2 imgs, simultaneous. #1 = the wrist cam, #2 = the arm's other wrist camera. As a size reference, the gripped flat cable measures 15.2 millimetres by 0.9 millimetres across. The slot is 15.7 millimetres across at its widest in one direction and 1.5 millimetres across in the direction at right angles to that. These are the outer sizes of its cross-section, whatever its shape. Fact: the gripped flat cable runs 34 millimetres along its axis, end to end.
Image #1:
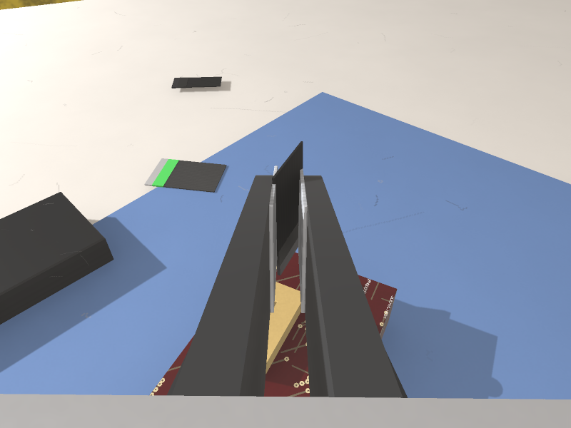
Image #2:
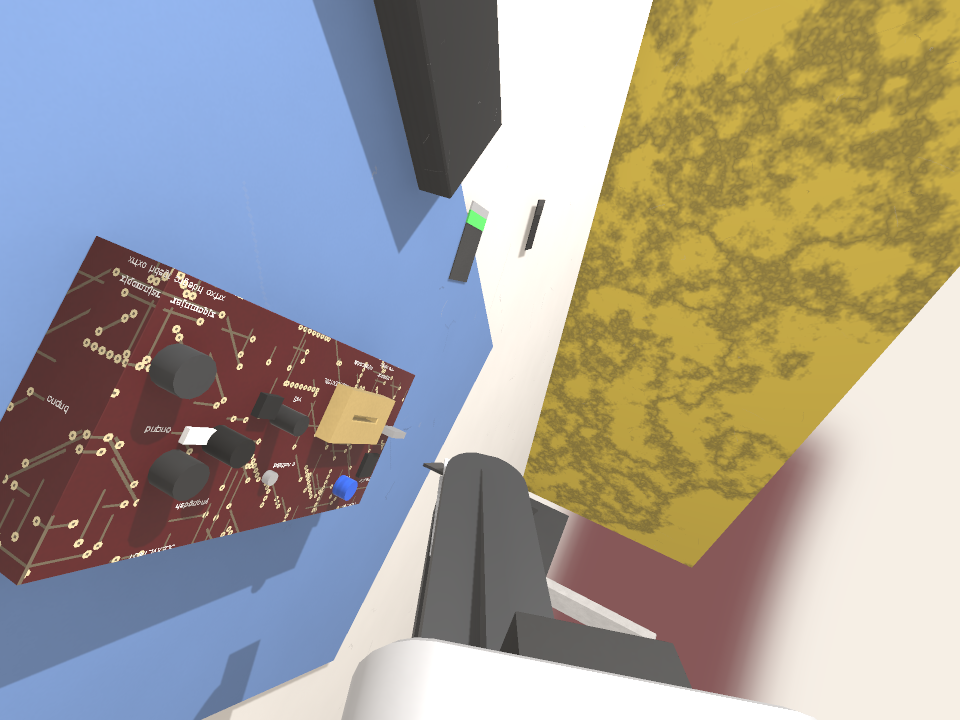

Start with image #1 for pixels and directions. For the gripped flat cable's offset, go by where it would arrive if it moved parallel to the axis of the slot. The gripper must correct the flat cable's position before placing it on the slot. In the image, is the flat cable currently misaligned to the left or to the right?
To the right
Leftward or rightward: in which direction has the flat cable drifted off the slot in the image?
Rightward
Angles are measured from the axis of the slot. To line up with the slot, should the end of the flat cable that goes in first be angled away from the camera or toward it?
toward
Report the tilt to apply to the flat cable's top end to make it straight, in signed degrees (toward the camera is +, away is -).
-2°
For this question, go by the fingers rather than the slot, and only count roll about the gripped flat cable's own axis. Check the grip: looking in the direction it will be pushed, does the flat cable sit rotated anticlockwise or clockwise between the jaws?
It sits rotated clockwise between the jaws.
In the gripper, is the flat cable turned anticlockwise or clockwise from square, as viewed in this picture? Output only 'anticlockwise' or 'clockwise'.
clockwise
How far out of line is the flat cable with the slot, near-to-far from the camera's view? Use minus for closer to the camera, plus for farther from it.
+6.0 mm
